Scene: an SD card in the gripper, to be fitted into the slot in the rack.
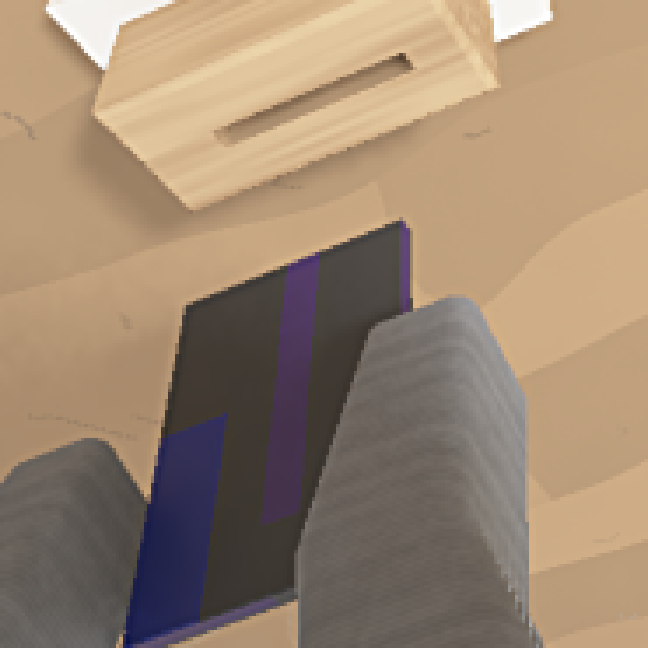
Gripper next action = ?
It's lined up and straight, so push it straight in.
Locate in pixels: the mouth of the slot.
(313, 100)
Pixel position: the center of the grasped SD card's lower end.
(297, 266)
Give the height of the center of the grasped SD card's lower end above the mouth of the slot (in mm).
24
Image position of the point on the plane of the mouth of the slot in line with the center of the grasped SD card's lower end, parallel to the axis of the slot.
(313, 100)
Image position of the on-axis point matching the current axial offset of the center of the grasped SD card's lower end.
(297, 266)
